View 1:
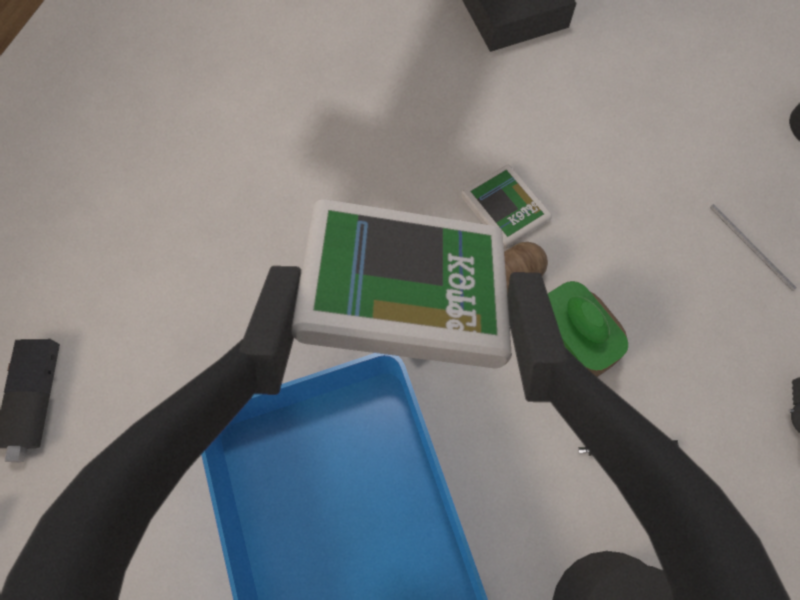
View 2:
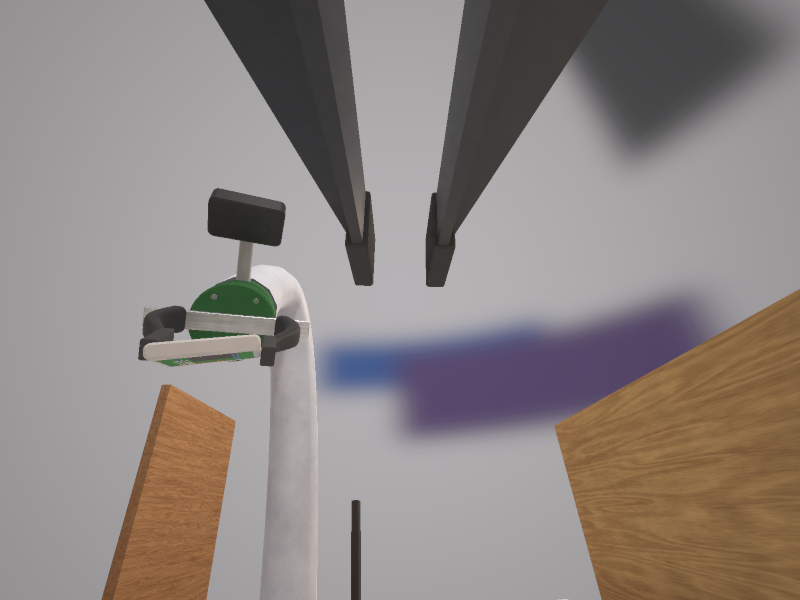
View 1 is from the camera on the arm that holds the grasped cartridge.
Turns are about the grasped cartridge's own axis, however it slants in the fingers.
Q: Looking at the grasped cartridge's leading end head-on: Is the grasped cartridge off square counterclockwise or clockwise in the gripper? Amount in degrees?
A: 9.7 degrees counterclockwise
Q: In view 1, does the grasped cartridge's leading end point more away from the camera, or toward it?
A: away
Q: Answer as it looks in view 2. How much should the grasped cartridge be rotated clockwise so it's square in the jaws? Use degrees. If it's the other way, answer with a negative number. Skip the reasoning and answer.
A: 9.7
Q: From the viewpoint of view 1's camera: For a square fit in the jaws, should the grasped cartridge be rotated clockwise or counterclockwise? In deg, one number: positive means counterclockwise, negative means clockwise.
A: 9.7
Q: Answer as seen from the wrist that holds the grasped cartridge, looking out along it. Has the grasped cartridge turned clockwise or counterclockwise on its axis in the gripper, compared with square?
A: clockwise
